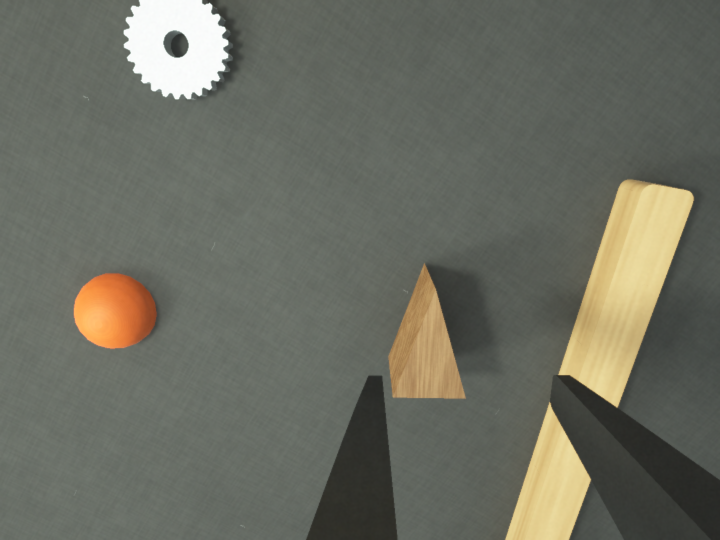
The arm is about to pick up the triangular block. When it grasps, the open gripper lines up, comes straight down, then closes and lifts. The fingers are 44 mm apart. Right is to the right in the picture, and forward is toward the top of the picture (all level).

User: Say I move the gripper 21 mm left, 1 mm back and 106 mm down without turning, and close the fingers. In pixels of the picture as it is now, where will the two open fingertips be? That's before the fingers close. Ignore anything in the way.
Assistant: (328, 273) and (423, 272)

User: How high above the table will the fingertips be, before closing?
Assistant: 16 mm

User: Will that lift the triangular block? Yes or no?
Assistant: No

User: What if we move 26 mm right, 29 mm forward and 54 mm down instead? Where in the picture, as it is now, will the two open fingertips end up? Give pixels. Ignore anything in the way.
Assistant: (452, 235) and (580, 234)

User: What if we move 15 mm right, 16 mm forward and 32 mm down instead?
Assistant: (425, 290) and (567, 289)

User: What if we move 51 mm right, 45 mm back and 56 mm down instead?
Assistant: (504, 417) and (616, 417)

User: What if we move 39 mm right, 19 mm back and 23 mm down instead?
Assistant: (503, 405) and (643, 404)
